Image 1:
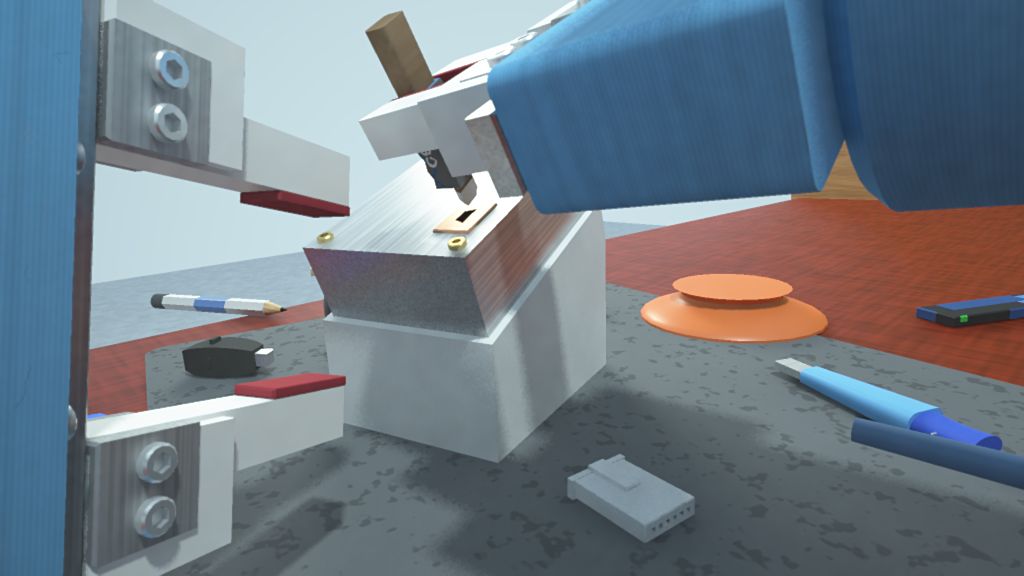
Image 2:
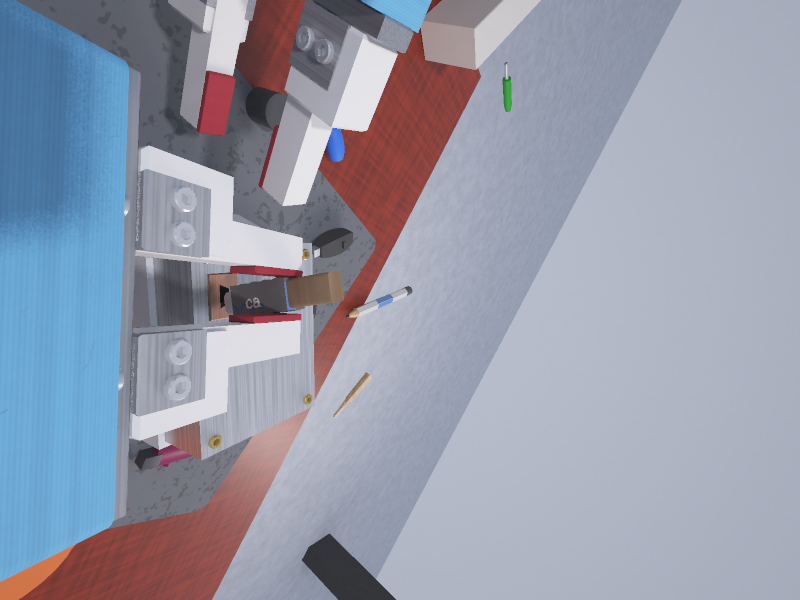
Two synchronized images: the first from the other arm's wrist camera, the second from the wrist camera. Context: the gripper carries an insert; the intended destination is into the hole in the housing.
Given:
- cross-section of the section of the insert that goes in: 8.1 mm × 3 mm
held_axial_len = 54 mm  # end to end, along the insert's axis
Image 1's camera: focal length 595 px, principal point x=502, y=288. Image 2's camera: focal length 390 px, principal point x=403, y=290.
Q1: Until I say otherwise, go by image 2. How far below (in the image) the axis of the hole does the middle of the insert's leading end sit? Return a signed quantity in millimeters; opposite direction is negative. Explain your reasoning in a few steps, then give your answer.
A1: Leading end at x=226, y=303, hole at x=224, y=296
Gap along the axis ≈ 3.6 mm
Pushed straight in, it lands at x=221, y=302
Its miss has a component of 7.0 px toward the bottom of the picture
Scale that way ≈ 2.55 px/mm
Offset = 7.0 / 2.55 = 2.7 mm
Final answer: 2.7
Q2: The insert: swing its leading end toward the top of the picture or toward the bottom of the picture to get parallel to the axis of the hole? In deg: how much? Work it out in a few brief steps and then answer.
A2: Leading end at x=226, y=303
50 mm back along its center line: x=326, y=288
If it were straight, that would be at x=322, y=318
The difference has a component of 30.2 px toward the top of the picture
At about 3.1 px/mm, that's 30.2 / 3.1 = 9.7 mm
Its rear end leans asin(9.7 / 50) = 11° that way, so its leading end points toward the bottom of the picture
Final answer: Up, 11°
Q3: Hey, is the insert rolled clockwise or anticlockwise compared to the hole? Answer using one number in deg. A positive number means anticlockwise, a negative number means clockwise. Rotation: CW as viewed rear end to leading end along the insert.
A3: -3
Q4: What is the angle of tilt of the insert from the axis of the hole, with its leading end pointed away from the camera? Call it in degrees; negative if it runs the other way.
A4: -1
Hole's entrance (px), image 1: x=465, y=215
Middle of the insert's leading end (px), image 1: x=470, y=200
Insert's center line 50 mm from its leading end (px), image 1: x=391, y=36
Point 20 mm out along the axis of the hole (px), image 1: x=447, y=151
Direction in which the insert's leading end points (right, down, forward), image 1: [0.36, 0.71, 0.60]
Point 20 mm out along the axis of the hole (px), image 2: x=257, y=300
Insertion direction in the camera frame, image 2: [-0.85, -0.08, 0.52]
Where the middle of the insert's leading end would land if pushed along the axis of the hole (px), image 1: x=473, y=211
